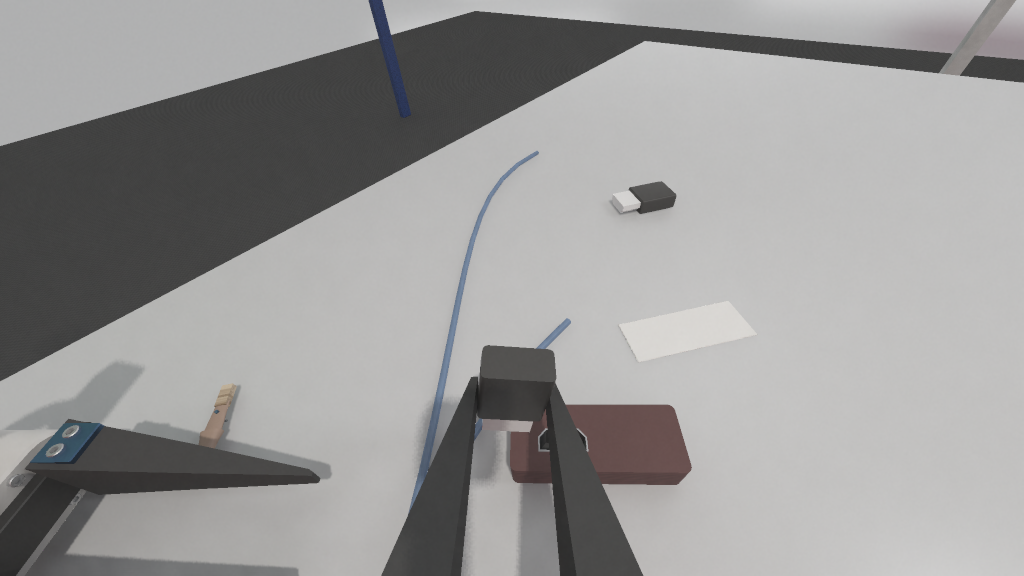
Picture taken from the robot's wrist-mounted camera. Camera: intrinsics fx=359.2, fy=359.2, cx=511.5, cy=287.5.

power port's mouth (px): [562, 439]
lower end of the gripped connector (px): [506, 421]
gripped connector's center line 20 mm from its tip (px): [510, 401]
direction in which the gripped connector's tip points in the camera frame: [-0.10, 0.69, 0.72]
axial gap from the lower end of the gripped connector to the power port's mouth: 16.7 mm
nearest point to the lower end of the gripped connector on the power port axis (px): [564, 425]
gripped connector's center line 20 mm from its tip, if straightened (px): [502, 401]
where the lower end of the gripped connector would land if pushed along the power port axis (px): [508, 436]
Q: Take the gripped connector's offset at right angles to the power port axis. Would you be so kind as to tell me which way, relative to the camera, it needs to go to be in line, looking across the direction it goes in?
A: Toward the camera
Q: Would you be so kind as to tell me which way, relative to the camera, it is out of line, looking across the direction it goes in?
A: Away from the camera
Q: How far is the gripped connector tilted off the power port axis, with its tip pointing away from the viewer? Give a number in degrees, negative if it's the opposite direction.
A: 0
